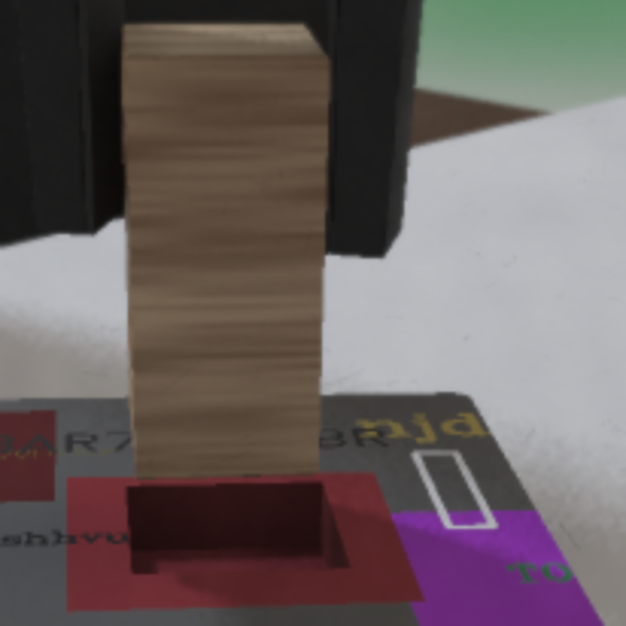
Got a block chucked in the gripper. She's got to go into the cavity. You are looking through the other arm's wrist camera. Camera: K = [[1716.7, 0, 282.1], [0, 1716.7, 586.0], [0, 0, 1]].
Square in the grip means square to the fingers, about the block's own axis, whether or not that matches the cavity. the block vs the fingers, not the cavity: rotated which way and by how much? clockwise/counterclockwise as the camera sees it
counterclockwise, 19°
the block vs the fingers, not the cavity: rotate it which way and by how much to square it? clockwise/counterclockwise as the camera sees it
clockwise, 19°
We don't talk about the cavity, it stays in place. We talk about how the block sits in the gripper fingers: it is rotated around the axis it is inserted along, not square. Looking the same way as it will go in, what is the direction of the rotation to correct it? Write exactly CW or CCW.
CW
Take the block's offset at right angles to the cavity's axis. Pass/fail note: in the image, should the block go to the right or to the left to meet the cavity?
To the right
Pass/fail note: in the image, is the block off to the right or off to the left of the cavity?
Off to the left
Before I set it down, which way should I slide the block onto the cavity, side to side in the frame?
Right
